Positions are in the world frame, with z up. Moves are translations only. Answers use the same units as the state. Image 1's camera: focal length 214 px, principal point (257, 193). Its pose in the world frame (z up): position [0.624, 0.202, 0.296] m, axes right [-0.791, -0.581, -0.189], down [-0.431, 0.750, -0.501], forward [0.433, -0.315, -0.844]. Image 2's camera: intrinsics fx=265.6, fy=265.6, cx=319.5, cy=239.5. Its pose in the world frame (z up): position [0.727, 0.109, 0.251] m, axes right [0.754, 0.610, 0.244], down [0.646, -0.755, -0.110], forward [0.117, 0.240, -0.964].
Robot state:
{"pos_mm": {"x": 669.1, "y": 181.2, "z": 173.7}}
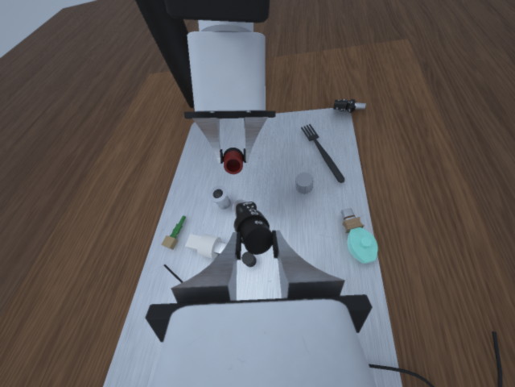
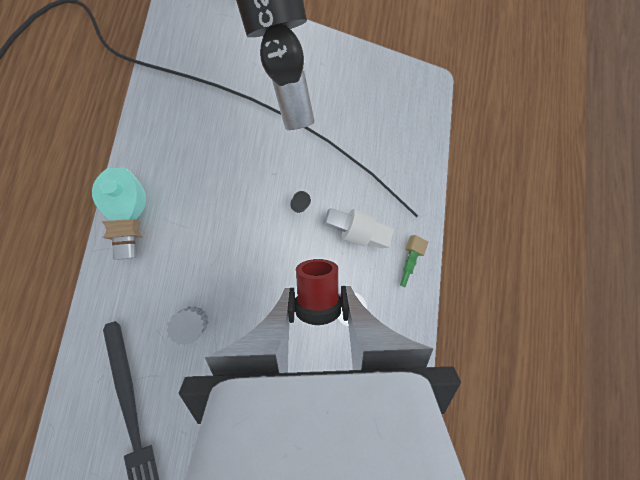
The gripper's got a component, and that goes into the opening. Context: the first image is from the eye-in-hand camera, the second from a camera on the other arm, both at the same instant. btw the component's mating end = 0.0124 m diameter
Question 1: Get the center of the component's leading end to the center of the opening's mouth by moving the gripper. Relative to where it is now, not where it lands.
{"x": 44.9, "y": -37.3, "z": -18.0}
